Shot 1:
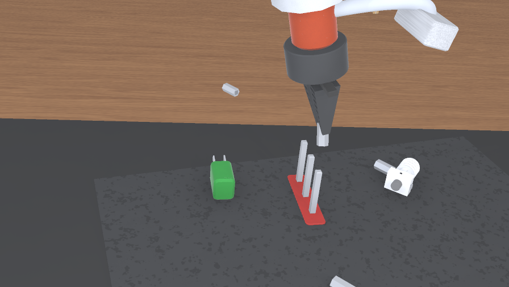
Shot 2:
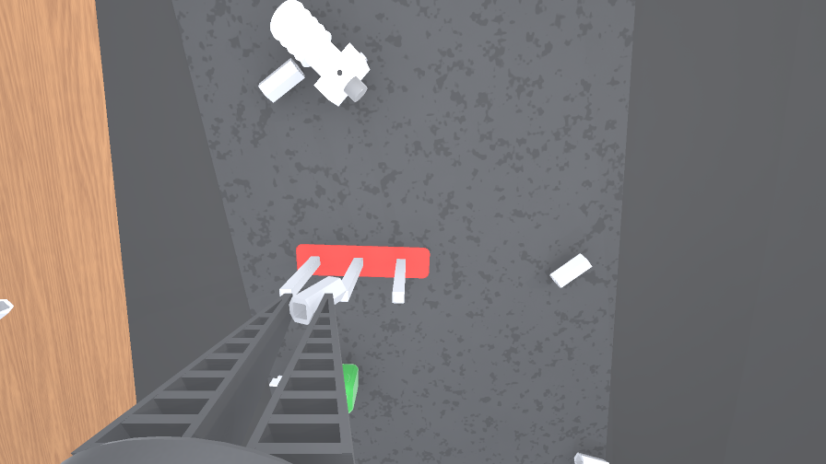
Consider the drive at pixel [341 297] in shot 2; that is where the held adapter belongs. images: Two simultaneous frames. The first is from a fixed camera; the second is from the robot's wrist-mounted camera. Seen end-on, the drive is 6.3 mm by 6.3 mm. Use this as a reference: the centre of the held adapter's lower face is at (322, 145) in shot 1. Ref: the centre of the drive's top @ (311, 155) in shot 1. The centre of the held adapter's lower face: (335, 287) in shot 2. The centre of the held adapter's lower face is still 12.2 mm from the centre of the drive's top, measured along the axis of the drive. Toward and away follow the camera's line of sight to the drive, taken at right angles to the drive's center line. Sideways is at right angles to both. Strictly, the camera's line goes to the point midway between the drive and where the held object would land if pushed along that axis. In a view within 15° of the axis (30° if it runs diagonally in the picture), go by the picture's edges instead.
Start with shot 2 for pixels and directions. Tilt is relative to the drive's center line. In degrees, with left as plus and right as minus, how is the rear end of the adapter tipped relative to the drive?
+19°
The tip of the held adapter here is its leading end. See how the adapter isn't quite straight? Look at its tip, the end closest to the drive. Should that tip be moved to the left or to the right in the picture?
Left
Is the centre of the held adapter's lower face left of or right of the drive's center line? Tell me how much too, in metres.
left, 0.0049 m
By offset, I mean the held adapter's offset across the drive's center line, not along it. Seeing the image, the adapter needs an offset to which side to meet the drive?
The right
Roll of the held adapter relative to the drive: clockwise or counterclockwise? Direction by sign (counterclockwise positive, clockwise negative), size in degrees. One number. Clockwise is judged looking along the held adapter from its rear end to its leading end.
2
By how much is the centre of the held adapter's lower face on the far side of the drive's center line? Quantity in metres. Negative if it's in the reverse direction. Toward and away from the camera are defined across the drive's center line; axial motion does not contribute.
-0.0098
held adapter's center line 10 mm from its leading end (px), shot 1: (322, 136)
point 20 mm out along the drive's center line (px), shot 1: (313, 139)
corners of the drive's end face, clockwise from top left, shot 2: (336, 292), (346, 292), (346, 301), (336, 301)
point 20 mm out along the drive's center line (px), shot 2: (332, 316)
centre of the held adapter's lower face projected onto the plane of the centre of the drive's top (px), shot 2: (341, 277)
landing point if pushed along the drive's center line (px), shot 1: (320, 154)
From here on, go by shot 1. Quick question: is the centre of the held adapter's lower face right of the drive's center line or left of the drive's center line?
right
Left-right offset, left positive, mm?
-10.2 mm
